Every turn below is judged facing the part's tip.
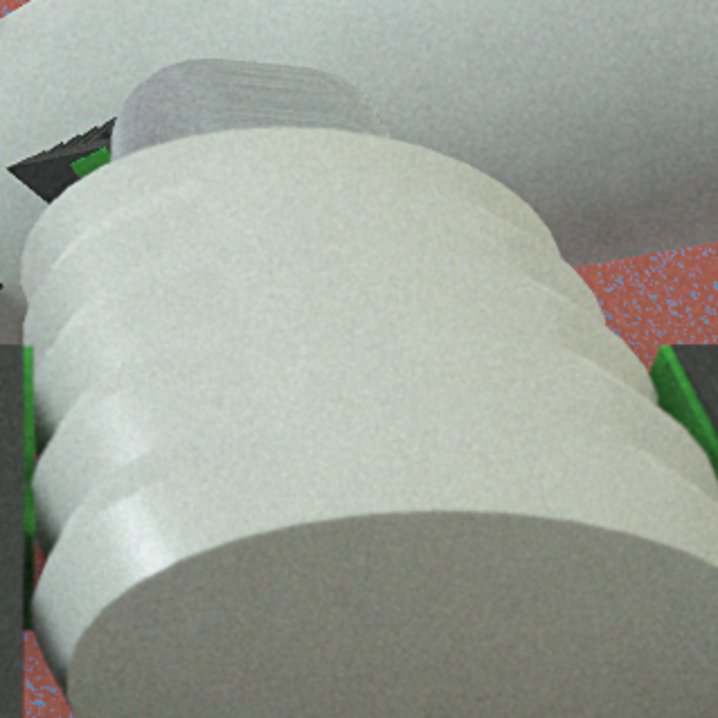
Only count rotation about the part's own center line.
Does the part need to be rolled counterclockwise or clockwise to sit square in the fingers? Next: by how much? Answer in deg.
Clockwise, 6.8°
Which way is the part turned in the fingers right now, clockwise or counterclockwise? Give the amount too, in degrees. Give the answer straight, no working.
Counterclockwise, 6.8°
